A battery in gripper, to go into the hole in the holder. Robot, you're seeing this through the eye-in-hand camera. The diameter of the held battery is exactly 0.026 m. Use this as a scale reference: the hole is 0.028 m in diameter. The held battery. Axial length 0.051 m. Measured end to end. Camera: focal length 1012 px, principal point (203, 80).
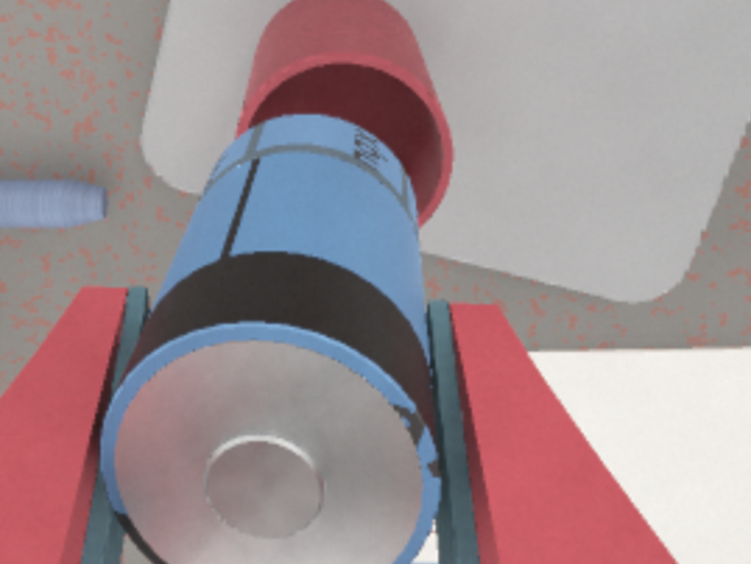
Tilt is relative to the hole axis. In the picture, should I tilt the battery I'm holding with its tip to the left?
Yes

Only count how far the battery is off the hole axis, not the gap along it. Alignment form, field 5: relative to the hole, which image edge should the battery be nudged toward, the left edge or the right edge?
Right edge

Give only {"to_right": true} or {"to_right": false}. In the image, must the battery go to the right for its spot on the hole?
{"to_right": true}

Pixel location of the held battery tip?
(308, 214)

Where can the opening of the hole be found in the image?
(342, 158)

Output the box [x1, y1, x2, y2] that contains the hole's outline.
[243, 63, 442, 249]

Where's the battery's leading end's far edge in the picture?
(310, 309)

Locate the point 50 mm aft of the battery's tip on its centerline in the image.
(264, 478)

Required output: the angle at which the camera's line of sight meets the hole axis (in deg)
21°

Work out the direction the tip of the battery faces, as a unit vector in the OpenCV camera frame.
[0.16, -0.28, 0.95]

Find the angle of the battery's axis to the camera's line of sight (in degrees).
24°

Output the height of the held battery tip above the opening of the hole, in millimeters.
19.7 mm

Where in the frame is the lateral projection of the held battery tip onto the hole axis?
(345, 215)

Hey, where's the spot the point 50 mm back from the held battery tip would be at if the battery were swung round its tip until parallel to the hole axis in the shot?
(300, 482)

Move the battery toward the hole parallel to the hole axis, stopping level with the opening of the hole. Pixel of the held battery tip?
(310, 157)

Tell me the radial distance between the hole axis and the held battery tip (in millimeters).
4.4 mm

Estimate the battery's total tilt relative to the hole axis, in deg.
3°
